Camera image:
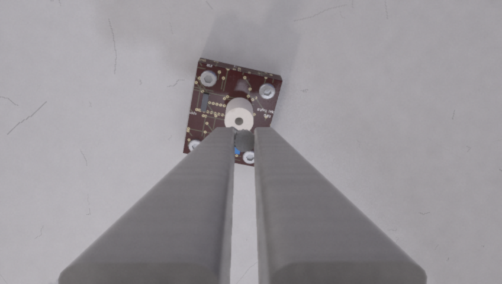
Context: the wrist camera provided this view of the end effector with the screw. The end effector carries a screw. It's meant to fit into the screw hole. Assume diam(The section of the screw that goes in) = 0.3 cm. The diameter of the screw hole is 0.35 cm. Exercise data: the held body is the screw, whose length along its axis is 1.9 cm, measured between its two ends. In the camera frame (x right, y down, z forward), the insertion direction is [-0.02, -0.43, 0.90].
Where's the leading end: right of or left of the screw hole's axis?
left
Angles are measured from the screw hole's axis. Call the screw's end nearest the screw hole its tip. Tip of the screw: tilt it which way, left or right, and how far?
14° to the right
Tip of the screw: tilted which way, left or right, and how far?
14° to the left
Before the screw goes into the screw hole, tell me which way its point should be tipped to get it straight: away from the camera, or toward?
Toward
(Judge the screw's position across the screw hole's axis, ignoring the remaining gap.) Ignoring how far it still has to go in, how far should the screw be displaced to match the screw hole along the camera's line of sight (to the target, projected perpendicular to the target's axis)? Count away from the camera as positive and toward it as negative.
+1.8 mm
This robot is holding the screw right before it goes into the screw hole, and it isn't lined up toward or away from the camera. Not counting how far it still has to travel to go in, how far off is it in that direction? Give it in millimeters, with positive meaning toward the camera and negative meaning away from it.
+1.8 mm
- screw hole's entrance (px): (239, 121)
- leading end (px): (232, 130)
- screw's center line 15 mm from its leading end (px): (242, 138)
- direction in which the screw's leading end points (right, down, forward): [-0.27, -0.22, 0.94]
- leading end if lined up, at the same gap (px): (238, 135)
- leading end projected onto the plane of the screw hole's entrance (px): (233, 116)
